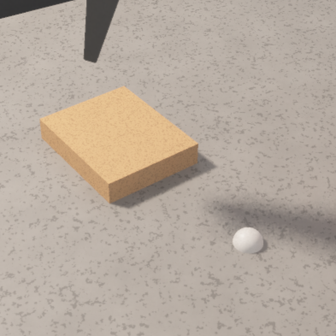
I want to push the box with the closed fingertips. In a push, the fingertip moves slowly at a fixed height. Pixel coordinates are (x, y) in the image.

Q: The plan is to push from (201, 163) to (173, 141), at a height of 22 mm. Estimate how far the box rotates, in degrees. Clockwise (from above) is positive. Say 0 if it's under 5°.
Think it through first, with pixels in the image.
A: In the image, it goes mostly left.
The center of mass is at (117, 140). Projected to the push's height, it's at (117, 134).
The push's line passes above the center of mass.
Pushing left, above the center of mass, turns it counterclockwise.
Answer: -11
